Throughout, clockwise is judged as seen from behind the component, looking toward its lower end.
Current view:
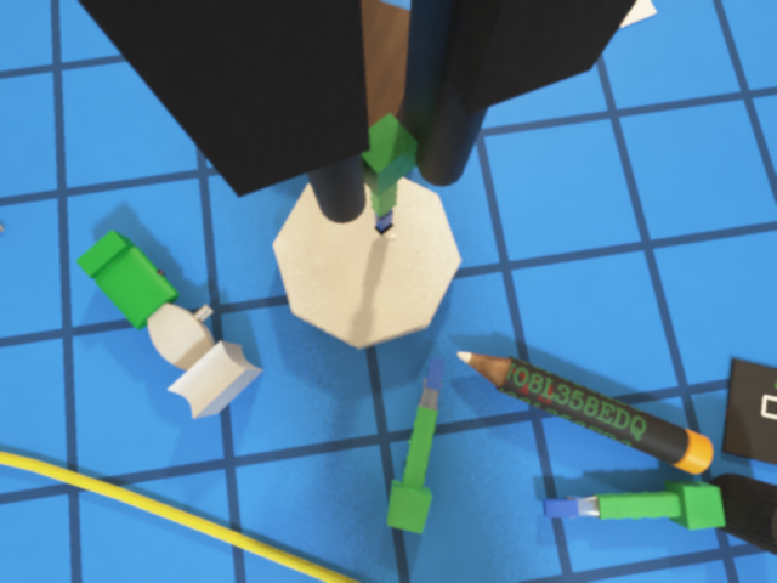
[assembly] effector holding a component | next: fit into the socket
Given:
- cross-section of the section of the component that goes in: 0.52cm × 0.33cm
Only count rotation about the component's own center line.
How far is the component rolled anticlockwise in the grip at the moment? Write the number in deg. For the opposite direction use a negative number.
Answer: +19

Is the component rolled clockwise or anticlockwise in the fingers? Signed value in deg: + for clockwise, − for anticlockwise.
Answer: -19

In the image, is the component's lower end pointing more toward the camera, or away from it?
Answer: away
